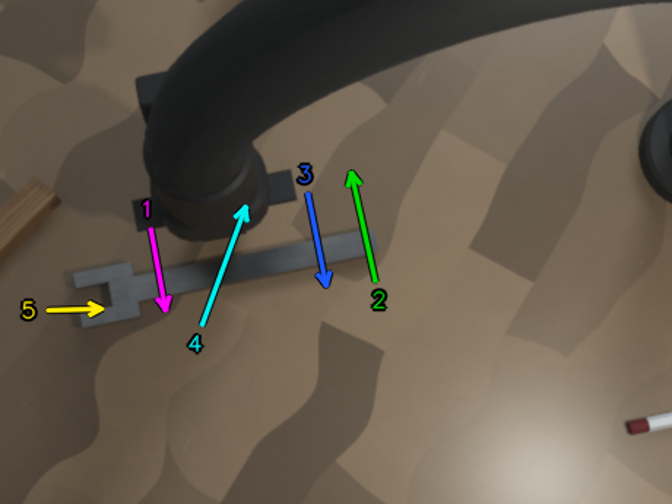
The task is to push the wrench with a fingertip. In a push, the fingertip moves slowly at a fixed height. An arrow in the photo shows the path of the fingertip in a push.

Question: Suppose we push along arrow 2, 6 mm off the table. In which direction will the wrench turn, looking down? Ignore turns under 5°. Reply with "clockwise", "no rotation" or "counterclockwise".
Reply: counterclockwise
